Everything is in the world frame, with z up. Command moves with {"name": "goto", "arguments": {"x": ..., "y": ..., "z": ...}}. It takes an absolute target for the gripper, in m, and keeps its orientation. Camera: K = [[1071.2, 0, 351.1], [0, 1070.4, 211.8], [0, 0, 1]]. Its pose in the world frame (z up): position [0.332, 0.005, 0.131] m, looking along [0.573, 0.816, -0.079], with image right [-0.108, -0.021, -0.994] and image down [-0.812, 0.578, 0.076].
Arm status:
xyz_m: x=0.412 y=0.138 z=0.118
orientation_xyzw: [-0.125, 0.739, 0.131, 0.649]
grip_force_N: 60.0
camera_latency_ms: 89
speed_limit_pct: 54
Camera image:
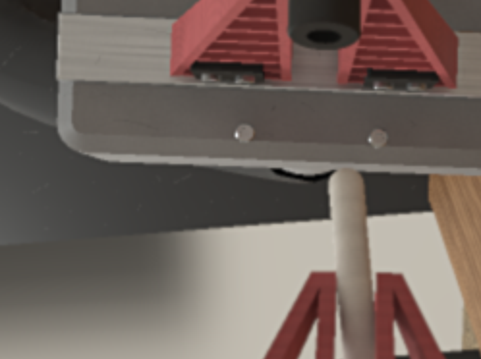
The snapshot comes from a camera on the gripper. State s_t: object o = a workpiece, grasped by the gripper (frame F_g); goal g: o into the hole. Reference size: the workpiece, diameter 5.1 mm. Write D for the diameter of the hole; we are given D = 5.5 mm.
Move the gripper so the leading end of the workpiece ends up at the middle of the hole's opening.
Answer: {"name": "goto", "arguments": {"x": 0.433, "y": 0.131, "z": 0.119}}
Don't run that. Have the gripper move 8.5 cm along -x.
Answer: {"name": "goto", "arguments": {"x": 0.327, "y": 0.138, "z": 0.118}}
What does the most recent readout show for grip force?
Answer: 60.0 N
